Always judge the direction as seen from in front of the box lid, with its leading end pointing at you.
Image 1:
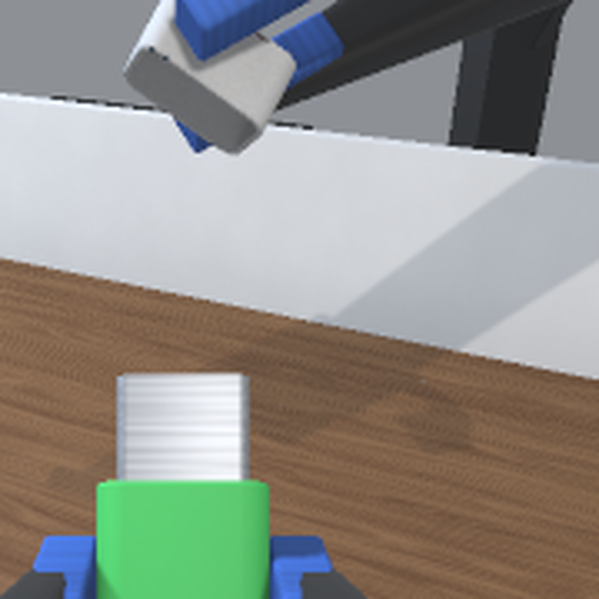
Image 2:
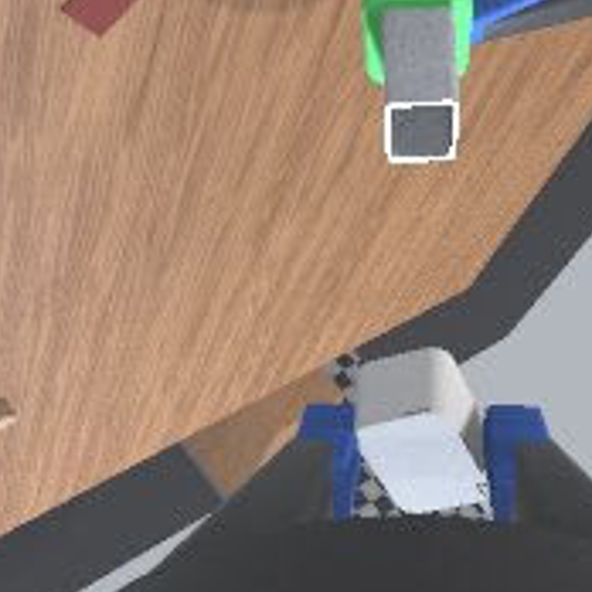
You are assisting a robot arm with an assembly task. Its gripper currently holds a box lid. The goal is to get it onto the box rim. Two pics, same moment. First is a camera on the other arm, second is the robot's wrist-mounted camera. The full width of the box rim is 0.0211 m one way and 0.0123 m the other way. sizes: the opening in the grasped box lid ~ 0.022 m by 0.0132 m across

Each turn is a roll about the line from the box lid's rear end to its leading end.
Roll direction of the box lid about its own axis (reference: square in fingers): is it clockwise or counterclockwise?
clockwise
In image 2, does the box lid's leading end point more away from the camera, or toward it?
away
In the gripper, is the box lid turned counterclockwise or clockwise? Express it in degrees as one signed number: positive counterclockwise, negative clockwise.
-21
